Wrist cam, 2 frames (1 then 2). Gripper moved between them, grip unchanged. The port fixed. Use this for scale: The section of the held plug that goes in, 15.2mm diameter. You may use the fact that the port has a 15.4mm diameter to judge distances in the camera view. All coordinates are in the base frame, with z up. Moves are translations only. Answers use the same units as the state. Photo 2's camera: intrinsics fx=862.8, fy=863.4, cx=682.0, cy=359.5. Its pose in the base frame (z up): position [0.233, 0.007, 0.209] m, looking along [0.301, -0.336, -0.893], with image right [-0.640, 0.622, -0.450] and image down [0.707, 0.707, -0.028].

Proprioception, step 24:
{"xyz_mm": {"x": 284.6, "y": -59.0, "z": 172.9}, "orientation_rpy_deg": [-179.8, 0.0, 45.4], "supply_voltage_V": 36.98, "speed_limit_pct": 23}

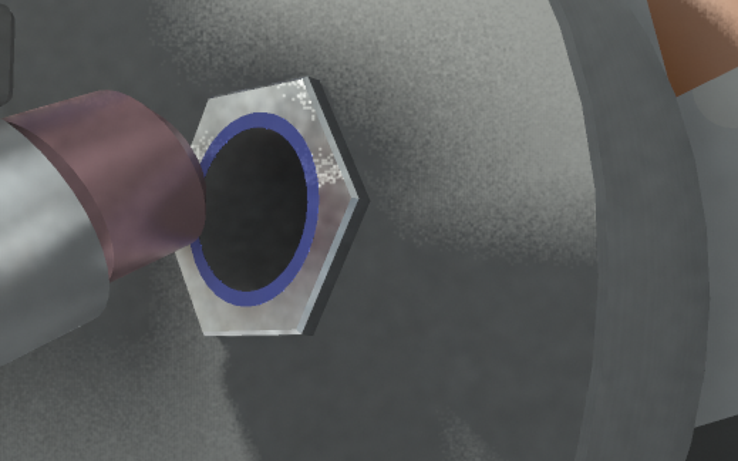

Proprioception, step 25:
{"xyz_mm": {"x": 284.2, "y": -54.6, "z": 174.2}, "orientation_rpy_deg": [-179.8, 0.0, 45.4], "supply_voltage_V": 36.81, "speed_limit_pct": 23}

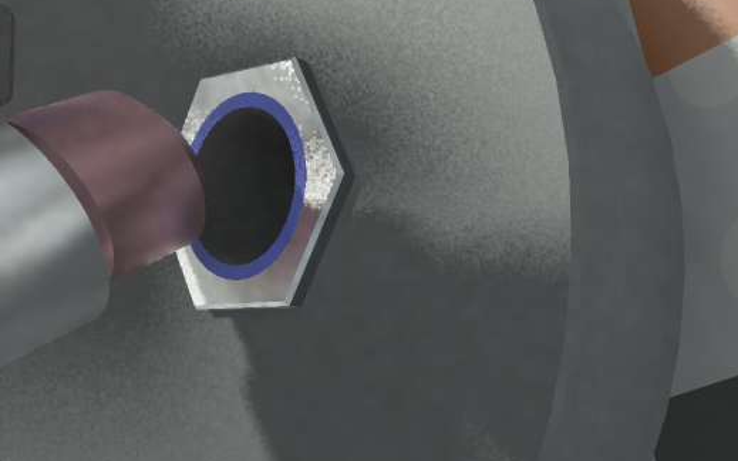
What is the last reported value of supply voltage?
36.81 V
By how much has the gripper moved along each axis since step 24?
{"x": -0.4, "y": 4.4, "z": 1.3}
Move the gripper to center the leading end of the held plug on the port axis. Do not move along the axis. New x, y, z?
{"x": 281.6, "y": -49.5, "z": 174.2}
